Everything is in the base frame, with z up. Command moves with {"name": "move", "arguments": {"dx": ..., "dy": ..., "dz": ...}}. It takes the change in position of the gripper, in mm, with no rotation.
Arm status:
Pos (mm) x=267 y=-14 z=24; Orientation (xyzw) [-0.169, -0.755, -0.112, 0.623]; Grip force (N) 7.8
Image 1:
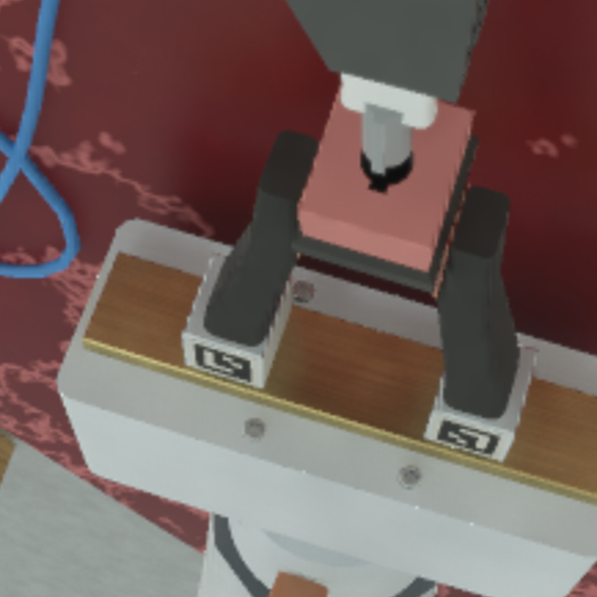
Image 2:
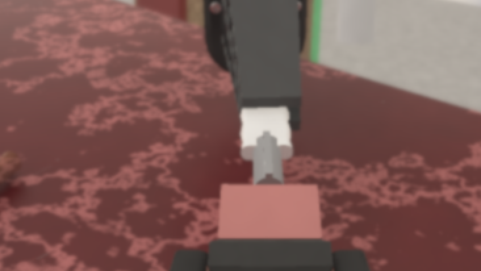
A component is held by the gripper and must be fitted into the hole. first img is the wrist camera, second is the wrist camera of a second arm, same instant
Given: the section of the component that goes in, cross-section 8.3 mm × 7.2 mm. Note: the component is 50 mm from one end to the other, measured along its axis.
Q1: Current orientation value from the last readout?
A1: [-0.169, -0.755, -0.112, 0.623]
